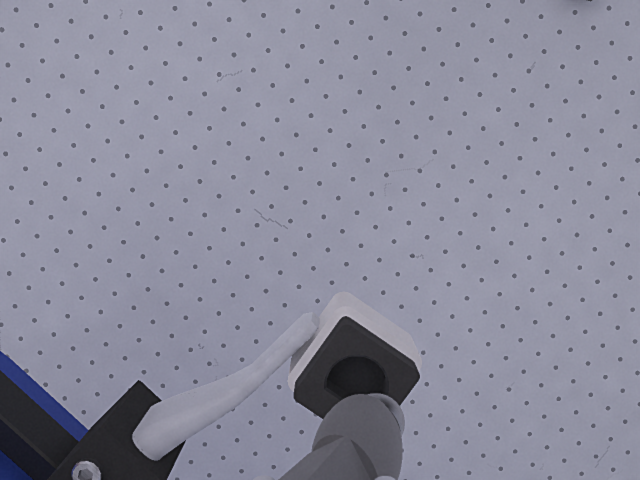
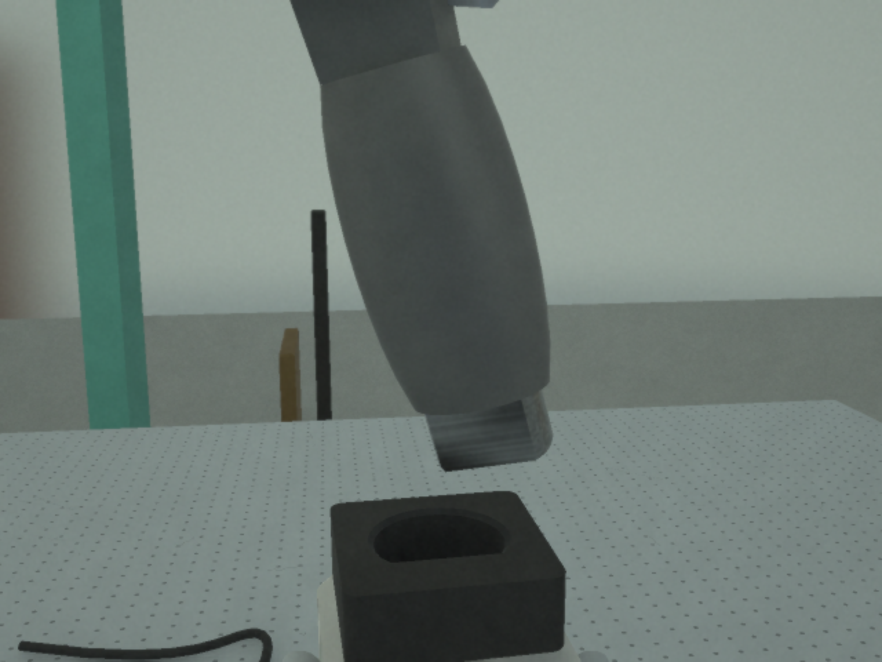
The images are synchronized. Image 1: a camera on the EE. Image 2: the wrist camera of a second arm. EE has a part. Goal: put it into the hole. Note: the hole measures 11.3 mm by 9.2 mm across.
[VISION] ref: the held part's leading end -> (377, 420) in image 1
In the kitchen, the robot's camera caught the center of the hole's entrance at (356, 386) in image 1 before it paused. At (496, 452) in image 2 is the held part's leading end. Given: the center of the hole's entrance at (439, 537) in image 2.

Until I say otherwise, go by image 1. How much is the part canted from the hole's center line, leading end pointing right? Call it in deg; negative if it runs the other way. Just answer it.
10
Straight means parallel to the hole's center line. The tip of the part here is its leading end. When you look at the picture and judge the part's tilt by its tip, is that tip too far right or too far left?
The tip is too far right.
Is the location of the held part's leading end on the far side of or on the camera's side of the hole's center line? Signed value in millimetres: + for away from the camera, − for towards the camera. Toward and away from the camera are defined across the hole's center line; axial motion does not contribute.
4.0
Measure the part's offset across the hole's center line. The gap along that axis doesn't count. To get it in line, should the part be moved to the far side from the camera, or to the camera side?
To the camera side, 4.0 mm.
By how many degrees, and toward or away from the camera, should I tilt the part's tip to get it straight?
11 degrees, toward the camera.
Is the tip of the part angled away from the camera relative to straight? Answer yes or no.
yes
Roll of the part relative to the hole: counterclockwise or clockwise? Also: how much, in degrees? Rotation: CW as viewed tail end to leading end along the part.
clockwise, 26°
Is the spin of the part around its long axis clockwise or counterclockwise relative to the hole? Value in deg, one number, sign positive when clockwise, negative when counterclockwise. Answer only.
26
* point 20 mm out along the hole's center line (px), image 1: (362, 429)
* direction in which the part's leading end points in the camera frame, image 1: [0.21, 0.03, 0.98]
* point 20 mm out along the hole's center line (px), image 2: (438, 308)
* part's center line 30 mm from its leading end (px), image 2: (399, 94)
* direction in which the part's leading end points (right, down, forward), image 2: [0.26, 0.93, 0.25]
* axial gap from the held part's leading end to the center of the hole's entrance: 7.7 mm
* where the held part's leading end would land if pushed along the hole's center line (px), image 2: (496, 537)
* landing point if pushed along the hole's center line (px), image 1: (373, 404)
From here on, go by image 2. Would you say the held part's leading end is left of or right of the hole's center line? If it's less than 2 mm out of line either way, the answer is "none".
right
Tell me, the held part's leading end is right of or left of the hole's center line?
right
